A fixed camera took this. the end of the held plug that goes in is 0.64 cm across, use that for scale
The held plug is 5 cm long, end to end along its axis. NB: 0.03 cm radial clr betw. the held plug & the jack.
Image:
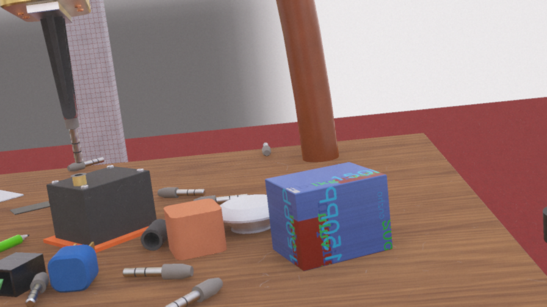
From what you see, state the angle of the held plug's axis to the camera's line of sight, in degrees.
71°

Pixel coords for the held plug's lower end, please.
[79, 162]

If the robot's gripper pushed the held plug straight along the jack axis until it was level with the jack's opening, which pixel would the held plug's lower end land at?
[81, 174]

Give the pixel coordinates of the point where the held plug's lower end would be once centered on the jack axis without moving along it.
[76, 162]

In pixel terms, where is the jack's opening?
[78, 174]

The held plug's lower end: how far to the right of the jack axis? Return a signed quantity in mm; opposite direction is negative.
2.2

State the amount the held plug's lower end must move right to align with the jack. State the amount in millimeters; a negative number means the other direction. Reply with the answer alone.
-2.2

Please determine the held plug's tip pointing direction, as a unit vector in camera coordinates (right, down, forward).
[0.09, 0.94, 0.34]

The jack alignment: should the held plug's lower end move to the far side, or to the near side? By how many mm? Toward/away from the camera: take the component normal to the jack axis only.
Hard to tell from this view: probably between 9.0 mm to the near side and 9.0 mm to the far side. A closer look or another angle would help.

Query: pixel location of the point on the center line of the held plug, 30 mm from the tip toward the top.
[72, 127]

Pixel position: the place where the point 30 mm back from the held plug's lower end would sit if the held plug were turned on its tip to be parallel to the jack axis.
[73, 125]

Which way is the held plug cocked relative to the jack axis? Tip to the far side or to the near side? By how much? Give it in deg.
Hard to tell from this view: somewhere between 10° to the near side and 18° to the far side. A closer look or another angle would help.

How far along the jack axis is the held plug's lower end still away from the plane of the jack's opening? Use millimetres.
10.2 mm

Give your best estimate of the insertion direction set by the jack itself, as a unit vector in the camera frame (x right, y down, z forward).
[0.11, 0.97, 0.20]
